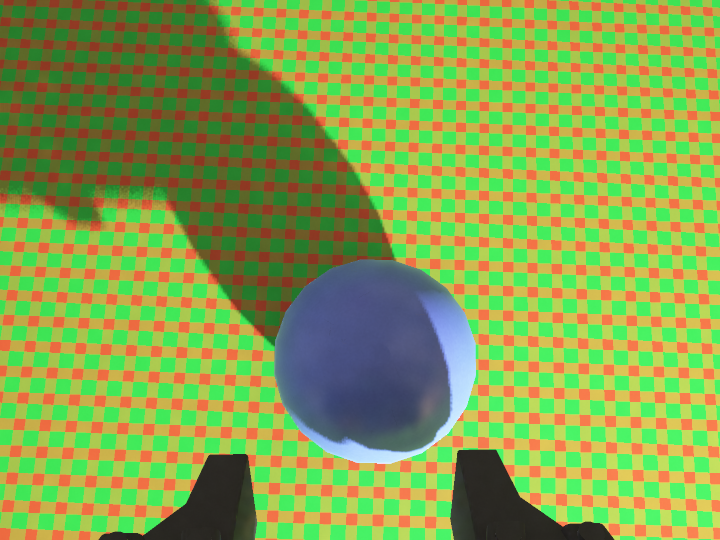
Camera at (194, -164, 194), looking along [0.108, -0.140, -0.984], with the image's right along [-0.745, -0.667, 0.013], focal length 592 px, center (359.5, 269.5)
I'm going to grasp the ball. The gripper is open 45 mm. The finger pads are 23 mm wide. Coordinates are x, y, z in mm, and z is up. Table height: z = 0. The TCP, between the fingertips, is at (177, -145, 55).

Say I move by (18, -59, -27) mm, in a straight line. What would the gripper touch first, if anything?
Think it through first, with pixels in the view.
Path of the gripper's tip: (353, 488) to (445, 266)
Height above the table: 55 mm to 28 mm
After 24 mm, a finger hits the ball at (300, 405).
Answer: The ball
